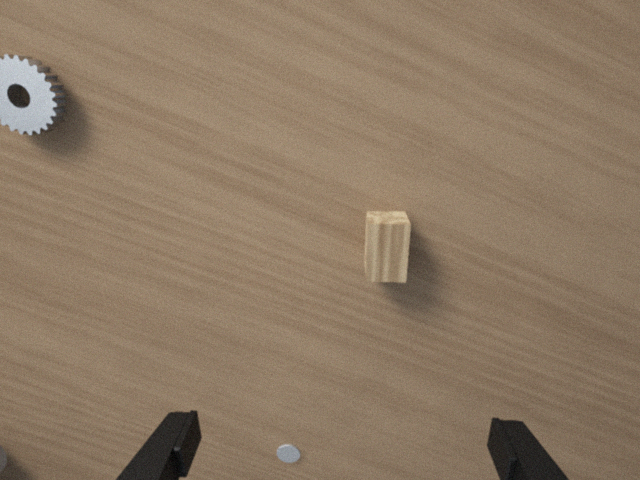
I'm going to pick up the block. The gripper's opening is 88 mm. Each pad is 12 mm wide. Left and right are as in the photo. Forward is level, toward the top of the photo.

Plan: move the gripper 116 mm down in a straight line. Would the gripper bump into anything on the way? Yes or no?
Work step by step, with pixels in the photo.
Path of the gripper's tip: (341, 427) to (341, 263)
Height above the table: 141 mm to 25 mm
Nothing is in the way.
Answer: No
